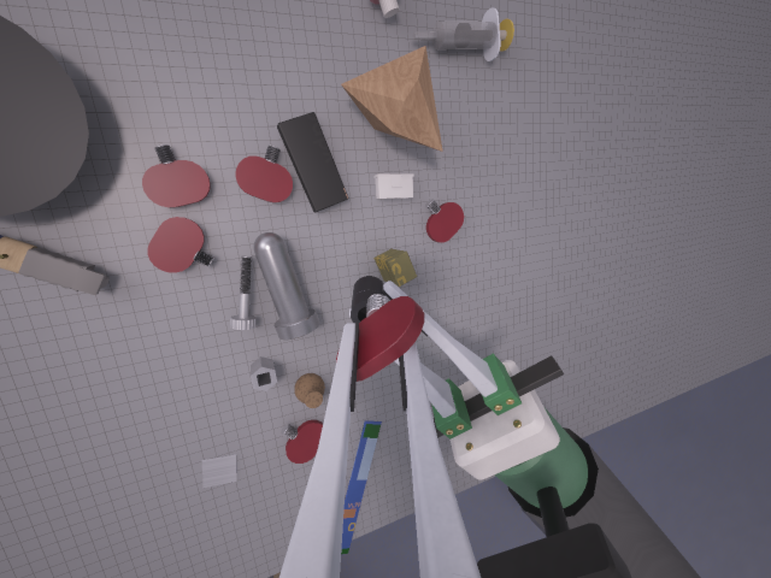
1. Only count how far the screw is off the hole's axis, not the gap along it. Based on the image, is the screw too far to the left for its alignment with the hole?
No
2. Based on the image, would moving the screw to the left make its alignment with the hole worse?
No
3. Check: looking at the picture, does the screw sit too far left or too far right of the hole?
Too far right
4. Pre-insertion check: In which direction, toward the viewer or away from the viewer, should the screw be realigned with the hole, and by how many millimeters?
Away from the viewer, 9 mm
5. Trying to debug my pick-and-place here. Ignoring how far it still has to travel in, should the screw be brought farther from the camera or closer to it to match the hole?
Farther
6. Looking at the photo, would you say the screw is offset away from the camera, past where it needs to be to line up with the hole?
No
